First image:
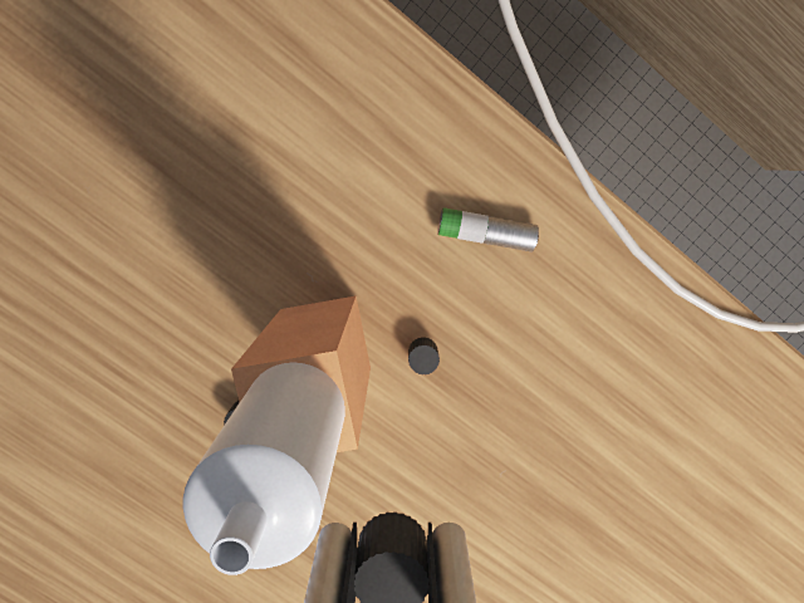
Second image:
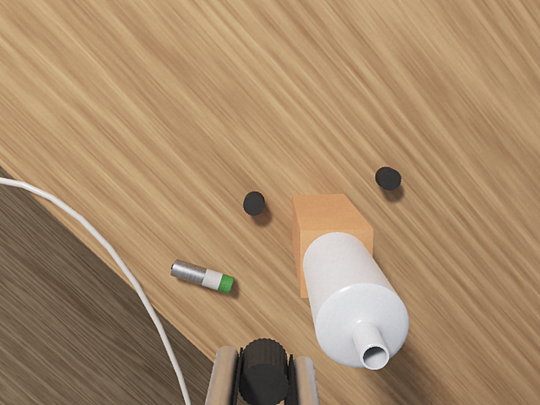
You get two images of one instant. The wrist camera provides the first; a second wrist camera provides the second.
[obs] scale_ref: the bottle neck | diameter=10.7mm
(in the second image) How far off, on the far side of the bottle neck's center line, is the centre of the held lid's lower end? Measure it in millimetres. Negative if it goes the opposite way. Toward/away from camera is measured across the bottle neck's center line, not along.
-8.8
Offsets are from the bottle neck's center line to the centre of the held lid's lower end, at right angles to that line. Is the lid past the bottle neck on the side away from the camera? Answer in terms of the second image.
No
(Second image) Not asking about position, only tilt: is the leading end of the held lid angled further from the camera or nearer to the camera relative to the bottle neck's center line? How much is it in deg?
0°
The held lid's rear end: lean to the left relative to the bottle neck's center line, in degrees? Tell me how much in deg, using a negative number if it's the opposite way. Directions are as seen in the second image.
0
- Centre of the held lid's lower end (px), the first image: (392, 542)
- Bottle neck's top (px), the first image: (231, 556)
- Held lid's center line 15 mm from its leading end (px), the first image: (391, 583)
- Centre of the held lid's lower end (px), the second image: (264, 358)
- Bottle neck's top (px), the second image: (374, 357)
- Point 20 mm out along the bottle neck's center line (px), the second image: (390, 393)
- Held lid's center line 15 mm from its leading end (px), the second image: (263, 385)
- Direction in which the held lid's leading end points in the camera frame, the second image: [-0.01, -0.22, 0.97]
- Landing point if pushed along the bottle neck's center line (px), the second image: (264, 355)
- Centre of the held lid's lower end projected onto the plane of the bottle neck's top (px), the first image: (392, 536)
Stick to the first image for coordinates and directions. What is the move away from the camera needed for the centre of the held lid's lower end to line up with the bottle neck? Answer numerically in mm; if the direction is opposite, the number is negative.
14.8
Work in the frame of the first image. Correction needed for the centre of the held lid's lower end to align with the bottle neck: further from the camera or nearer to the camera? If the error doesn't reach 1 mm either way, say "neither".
Further
